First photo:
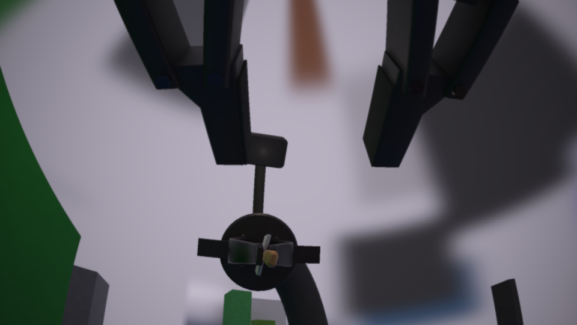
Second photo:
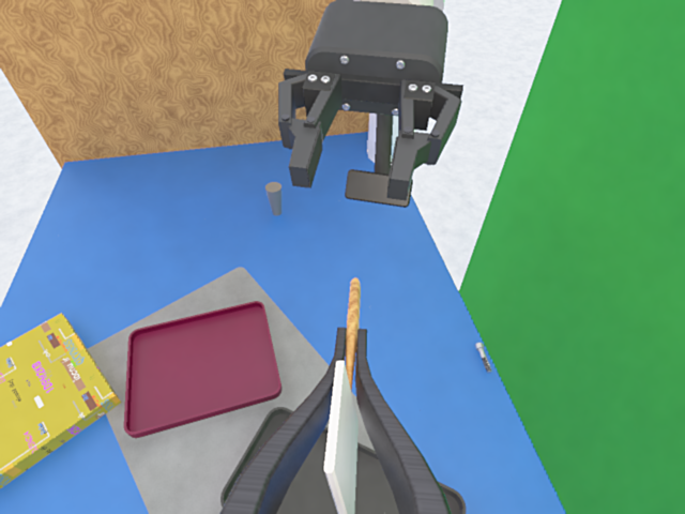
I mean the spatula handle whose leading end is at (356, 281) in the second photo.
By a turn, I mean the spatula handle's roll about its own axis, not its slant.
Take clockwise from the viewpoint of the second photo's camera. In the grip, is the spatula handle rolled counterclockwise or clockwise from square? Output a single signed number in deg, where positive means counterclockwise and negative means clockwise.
12

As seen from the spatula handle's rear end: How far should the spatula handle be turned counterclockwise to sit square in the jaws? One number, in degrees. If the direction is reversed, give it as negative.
-12

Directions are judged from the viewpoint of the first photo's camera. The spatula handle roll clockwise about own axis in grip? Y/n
Yes

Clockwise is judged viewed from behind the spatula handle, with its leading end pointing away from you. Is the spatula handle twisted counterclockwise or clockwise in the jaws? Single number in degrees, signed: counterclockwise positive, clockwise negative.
12
